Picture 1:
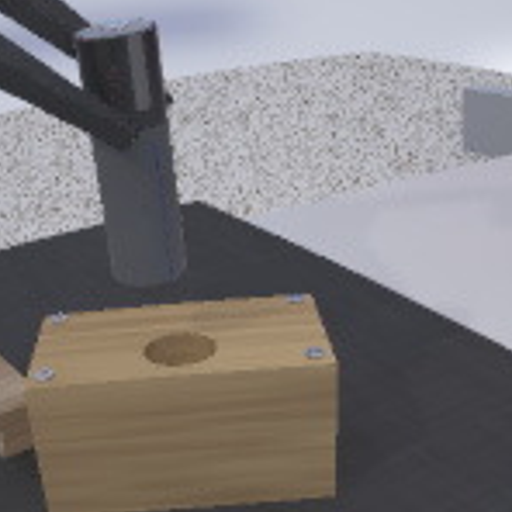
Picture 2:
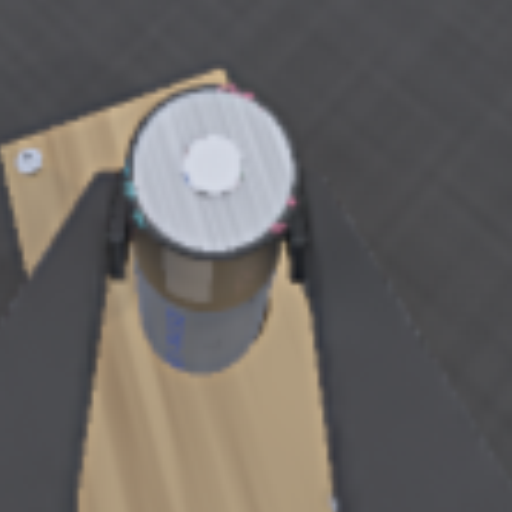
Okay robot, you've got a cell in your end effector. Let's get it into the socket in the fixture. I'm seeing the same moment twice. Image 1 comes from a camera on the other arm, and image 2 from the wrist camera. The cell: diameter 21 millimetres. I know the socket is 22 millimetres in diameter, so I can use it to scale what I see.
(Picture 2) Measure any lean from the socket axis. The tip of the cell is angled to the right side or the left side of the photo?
It is angled to the left side.
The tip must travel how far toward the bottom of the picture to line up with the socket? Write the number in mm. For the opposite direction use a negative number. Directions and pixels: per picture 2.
-6.8
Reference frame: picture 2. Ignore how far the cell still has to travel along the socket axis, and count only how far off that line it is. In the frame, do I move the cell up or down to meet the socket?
up
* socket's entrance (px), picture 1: (180, 348)
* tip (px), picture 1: (150, 269)
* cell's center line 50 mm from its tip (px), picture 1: (125, 101)
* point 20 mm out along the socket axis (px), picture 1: (174, 286)
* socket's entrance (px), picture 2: (214, 297)
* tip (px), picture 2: (200, 306)
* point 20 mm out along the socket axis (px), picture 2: (203, 271)
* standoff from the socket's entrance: 24.8 mm
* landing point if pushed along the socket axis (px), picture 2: (214, 336)
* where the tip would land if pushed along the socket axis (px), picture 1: (158, 347)
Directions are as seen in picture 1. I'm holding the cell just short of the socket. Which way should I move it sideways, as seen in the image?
Right.
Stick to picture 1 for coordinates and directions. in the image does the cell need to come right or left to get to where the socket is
right
